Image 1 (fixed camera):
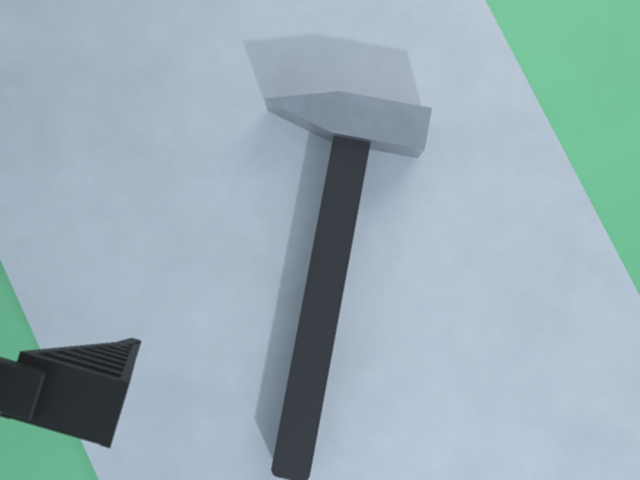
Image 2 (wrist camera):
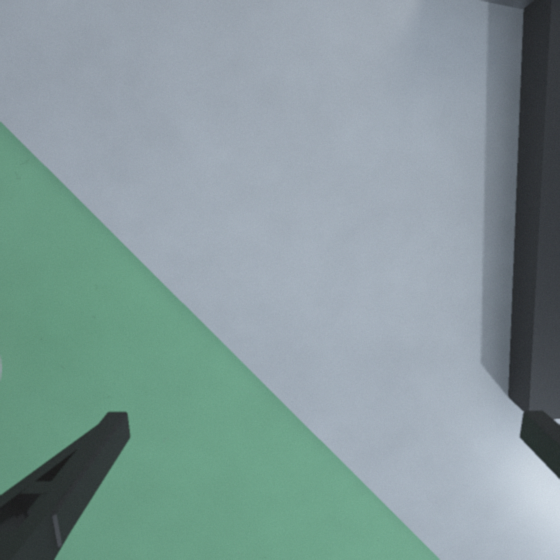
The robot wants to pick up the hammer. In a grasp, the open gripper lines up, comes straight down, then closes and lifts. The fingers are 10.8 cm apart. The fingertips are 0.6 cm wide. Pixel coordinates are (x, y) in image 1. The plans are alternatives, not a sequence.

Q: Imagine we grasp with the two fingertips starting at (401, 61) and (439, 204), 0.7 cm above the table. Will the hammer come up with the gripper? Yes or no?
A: No

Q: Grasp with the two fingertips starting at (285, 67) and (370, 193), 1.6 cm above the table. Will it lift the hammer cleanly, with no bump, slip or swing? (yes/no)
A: no
